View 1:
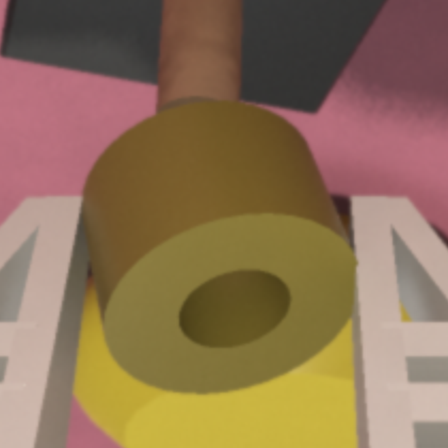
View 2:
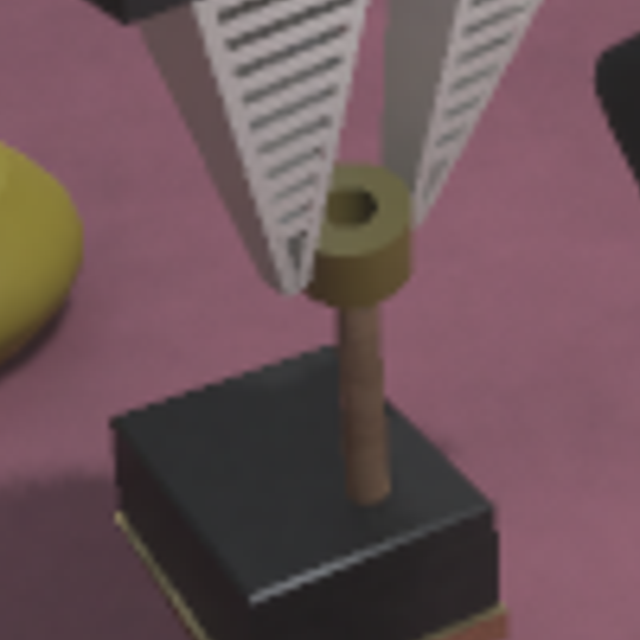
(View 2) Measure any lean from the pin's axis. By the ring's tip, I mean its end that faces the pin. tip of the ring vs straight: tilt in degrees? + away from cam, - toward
+21°
